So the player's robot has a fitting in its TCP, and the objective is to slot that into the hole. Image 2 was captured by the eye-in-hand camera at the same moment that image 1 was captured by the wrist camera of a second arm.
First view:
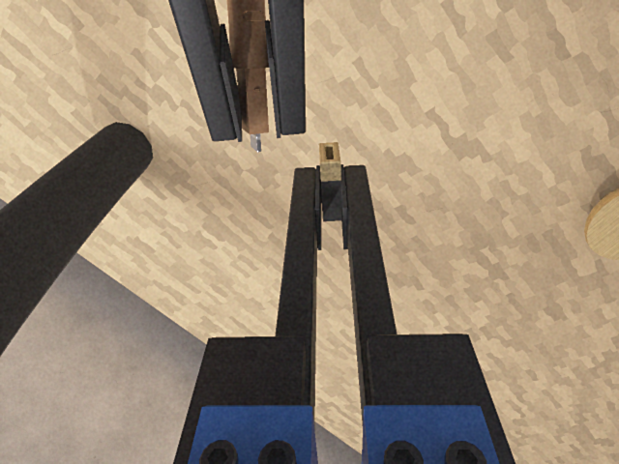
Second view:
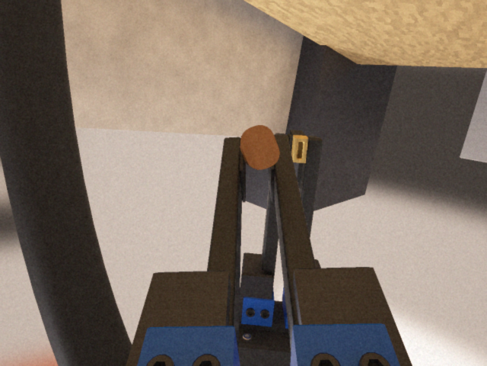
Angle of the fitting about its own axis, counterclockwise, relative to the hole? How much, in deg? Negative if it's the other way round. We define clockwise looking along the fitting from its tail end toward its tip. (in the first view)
+23
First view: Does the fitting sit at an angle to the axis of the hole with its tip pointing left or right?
Left
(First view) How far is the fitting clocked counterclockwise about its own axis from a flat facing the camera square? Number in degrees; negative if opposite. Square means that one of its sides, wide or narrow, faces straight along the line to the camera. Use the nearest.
+16
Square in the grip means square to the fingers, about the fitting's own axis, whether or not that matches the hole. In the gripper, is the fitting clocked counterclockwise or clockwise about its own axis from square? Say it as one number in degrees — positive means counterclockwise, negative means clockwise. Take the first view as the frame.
+18
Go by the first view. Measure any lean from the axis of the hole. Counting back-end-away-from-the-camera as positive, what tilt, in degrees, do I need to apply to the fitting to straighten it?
-15 degrees
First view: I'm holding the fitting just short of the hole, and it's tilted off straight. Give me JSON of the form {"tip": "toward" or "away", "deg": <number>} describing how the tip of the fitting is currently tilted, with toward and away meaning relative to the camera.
{"tip": "toward", "deg": 15}
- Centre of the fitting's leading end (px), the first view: [256, 149]
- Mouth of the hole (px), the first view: [329, 151]
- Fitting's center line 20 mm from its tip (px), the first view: [251, 80]
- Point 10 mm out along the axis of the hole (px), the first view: [328, 122]
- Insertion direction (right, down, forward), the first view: [0.07, 0.74, 0.67]
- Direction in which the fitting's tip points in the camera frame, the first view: [0.01, 0.89, 0.46]
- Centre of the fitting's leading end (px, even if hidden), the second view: [252, 152]
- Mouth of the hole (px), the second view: [300, 150]
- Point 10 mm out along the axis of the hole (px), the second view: [302, 155]
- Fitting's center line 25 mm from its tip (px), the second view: [255, 150]
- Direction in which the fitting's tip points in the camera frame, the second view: [0.00, -0.06, 1.00]
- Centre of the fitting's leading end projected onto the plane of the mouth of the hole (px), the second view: [252, 151]
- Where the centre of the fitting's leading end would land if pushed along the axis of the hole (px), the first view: [257, 158]
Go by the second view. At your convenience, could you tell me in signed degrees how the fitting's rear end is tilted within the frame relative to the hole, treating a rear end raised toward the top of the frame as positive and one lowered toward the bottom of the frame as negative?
+15°
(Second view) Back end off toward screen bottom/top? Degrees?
Toward screen top, 15°
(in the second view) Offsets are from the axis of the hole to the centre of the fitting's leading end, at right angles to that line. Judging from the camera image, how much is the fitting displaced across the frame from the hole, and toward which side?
22.8 mm toward the left
